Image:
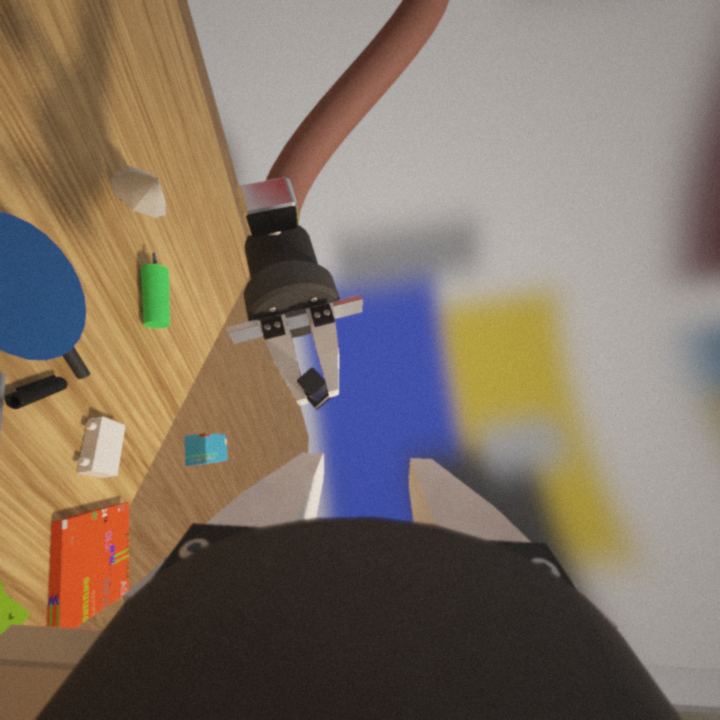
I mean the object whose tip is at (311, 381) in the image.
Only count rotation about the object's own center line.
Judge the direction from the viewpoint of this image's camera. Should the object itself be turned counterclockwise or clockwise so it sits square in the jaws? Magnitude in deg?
Clockwise, 26°

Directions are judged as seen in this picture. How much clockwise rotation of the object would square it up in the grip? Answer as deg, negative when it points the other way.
26

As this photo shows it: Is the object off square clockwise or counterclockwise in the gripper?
Counterclockwise

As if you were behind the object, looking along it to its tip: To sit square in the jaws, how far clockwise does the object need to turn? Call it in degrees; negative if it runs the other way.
-26
